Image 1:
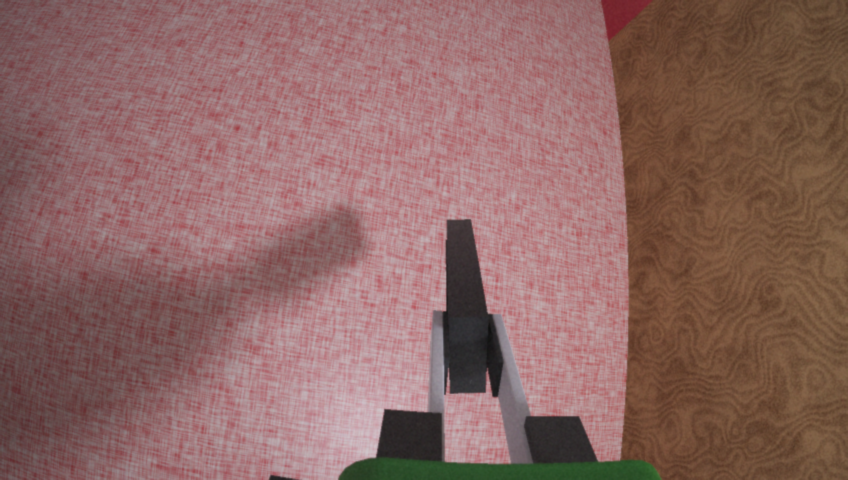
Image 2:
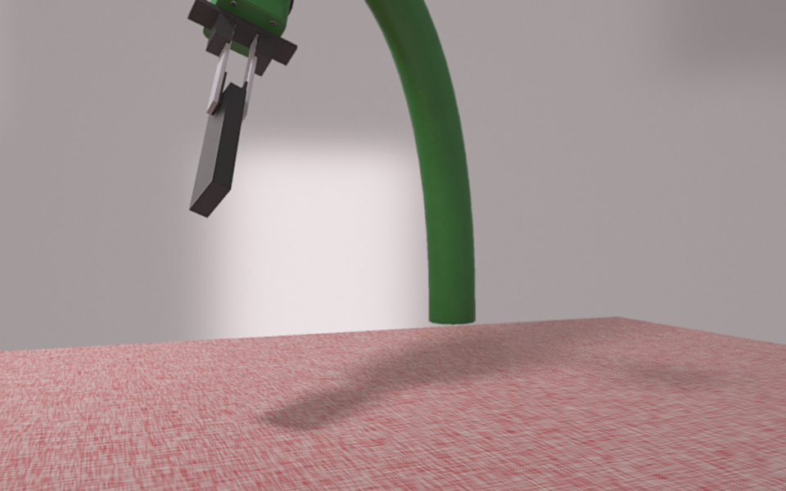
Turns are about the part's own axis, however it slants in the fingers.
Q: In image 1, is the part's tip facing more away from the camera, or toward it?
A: away
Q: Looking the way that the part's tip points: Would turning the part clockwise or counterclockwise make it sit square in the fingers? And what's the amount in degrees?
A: 5.8° clockwise
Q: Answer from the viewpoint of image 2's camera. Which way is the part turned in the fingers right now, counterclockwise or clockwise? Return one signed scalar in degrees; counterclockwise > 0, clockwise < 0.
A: -5.8
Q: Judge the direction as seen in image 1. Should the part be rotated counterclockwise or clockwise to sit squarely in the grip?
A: clockwise
